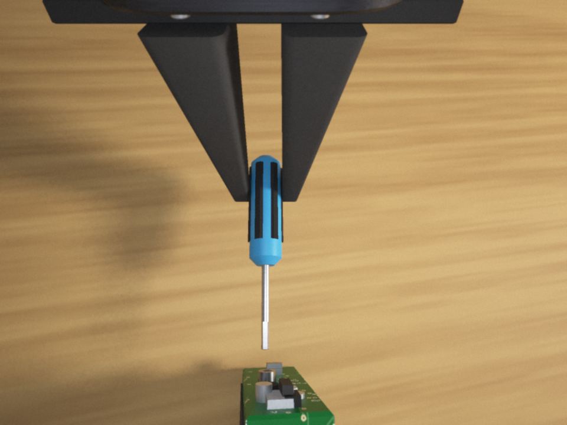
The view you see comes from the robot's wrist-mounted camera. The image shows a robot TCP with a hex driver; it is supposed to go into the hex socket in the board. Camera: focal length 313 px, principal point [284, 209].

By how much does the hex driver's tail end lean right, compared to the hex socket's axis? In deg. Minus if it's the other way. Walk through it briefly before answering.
Leading end at [265, 349]
50 mm back along its center line: [265, 223]
If it were straight, that would be at [266, 222]
The difference has a component of 1.0 px left
At about 2.33 px/mm, that's 1.0 / 2.33 = 0.4 mm
Its tail end leans asin(0.4 / 50) = 0° that way
Answer: 0

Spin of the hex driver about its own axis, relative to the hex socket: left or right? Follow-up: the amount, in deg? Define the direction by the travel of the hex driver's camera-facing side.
Hard to tell from this view: probably between 22° left and 35° right. A closer look or another angle would help.
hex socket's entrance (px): [267, 370]
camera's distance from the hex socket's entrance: 13.5 cm
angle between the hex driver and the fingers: 65°
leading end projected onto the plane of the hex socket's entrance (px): [265, 372]
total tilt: 3°
